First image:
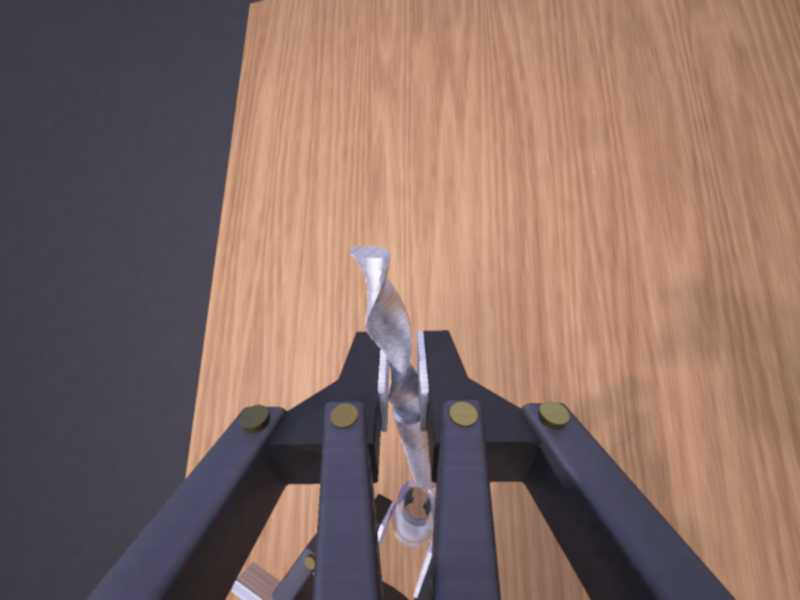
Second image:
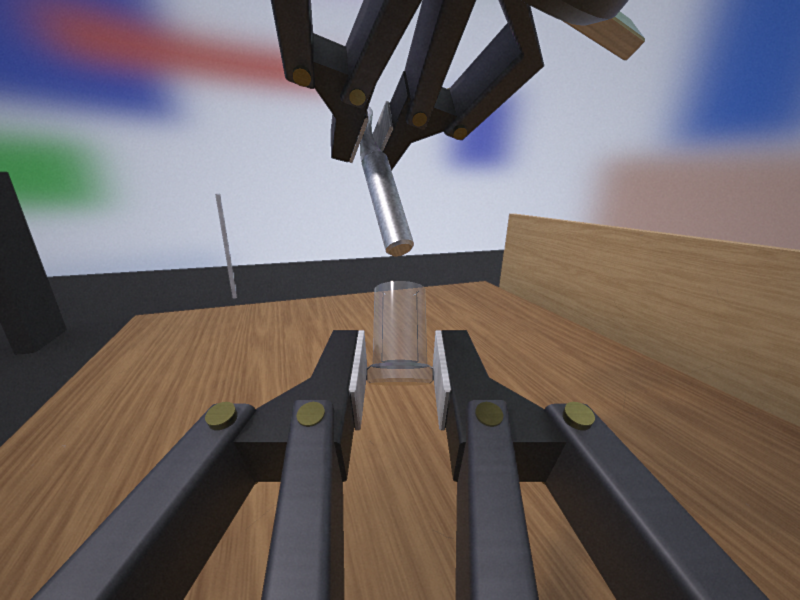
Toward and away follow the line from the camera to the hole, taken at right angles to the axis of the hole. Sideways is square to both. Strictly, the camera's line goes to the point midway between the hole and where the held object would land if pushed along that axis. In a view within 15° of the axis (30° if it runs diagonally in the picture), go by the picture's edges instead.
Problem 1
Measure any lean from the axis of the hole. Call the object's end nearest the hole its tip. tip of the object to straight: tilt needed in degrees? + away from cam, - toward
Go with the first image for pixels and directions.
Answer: +2°
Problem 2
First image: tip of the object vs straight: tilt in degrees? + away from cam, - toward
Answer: -2°
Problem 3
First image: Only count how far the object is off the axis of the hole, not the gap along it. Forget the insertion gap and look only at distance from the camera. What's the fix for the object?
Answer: Move it toward the camera.
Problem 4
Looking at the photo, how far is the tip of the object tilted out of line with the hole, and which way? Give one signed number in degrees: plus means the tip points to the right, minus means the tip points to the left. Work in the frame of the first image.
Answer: 14°
